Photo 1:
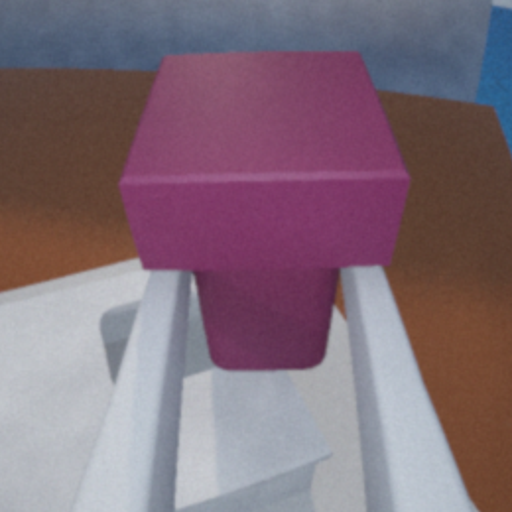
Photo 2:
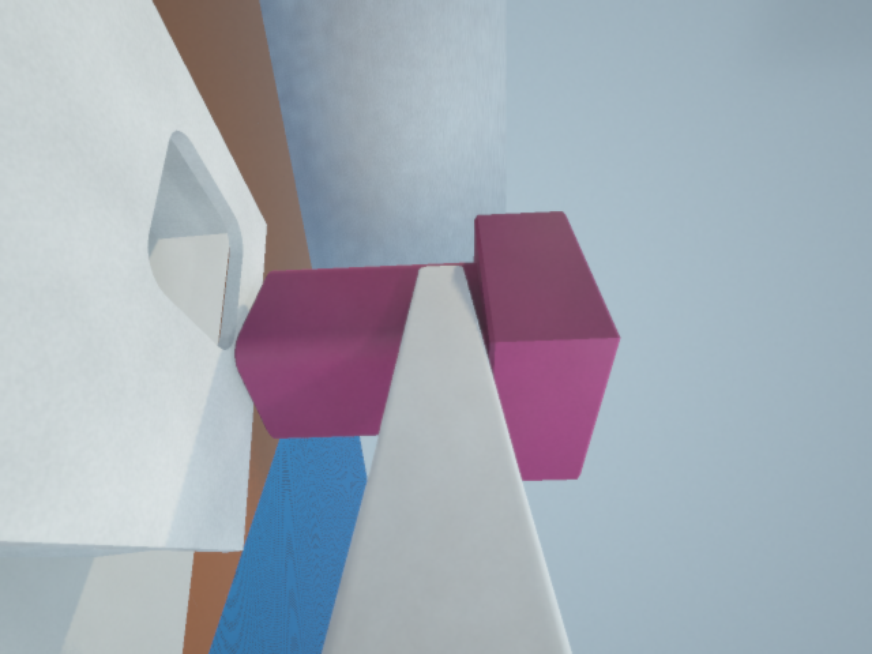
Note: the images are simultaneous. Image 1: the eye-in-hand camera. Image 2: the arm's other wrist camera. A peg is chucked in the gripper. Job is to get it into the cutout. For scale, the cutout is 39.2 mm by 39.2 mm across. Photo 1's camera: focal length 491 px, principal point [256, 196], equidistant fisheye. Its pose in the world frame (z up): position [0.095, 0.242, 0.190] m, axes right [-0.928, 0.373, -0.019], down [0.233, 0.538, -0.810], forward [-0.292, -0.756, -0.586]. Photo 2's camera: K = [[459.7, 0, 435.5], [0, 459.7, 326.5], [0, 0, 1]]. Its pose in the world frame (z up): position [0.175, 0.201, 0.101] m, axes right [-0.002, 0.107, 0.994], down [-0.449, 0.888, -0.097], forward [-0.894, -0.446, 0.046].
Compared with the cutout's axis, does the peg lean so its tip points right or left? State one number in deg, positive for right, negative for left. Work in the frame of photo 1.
1
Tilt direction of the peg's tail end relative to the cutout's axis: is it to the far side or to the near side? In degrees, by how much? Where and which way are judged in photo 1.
5 deg to the near side
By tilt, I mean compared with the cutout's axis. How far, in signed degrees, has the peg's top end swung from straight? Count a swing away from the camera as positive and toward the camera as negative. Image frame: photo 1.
-5°
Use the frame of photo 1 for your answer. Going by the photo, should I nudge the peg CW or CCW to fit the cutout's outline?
Nudge it 22° CCW.
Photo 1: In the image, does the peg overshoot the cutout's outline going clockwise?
Yes.
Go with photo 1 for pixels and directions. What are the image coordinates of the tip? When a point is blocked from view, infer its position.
[267, 323]
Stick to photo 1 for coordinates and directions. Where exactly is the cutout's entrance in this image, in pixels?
[158, 336]
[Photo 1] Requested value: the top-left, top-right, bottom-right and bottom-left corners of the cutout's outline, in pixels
[96, 311], [195, 284], [230, 363], [115, 397]
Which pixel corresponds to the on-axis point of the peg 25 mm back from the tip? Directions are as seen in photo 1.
[266, 276]
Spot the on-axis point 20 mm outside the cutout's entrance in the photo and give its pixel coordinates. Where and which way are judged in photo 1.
[148, 298]
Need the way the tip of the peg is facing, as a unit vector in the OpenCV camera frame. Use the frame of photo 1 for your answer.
[0.03, 0.75, 0.66]
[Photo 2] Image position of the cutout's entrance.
[206, 247]
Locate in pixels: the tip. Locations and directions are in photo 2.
[272, 353]
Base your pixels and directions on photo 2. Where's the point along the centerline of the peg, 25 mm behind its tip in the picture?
[359, 350]
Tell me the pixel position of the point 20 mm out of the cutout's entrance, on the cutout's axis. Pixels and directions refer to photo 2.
[295, 239]
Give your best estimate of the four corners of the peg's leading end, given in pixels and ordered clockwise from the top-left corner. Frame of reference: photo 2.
[271, 265], [301, 354], [273, 444], [229, 353]
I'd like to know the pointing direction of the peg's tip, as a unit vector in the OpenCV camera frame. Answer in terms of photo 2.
[-1.00, 0.04, 0.03]
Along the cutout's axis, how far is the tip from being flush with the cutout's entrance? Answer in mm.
4.0 mm
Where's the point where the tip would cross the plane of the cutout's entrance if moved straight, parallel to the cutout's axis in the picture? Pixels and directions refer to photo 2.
[258, 355]
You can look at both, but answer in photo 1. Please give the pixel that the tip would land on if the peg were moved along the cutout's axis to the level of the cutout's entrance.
[267, 330]
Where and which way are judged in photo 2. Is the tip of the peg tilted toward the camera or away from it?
away
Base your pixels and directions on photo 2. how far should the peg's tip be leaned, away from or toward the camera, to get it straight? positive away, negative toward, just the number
-5°
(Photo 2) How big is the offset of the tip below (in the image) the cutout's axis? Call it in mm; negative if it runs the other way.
28.2
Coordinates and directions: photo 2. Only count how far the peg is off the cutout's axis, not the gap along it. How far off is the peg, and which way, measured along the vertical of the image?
28.2 mm toward the bottom
